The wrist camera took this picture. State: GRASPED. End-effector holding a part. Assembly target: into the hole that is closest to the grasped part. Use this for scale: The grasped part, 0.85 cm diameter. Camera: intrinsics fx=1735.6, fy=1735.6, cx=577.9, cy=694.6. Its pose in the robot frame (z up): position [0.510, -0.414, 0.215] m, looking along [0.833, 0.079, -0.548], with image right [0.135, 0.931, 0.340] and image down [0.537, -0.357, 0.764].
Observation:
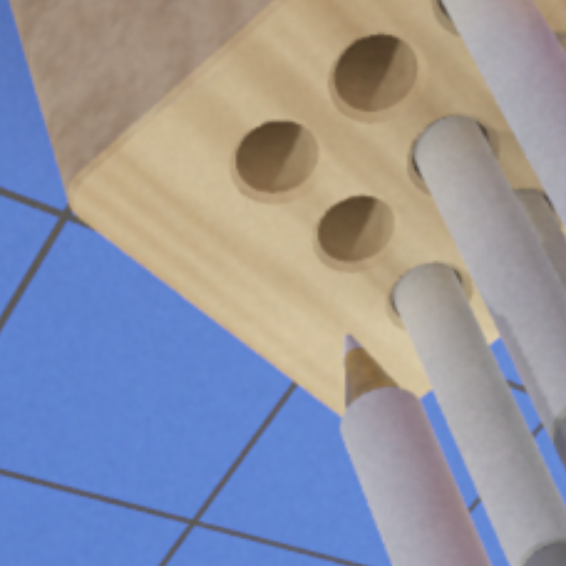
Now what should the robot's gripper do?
It's lined up and straight, so guide it straight in.

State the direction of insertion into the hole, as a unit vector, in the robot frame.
[0.00, 0.00, -1.00]

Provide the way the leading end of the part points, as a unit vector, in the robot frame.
[0.00, 0.00, -1.00]

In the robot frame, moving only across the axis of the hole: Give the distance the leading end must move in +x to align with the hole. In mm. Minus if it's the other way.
+0.3
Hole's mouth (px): (279, 162)
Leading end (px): (348, 336)
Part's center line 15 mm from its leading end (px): (389, 436)
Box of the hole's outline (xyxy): [237, 125, 321, 197]

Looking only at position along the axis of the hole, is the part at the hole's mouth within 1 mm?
No
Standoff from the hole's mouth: 30.3 mm
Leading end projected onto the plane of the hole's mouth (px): (275, 160)
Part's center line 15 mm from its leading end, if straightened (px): (389, 436)
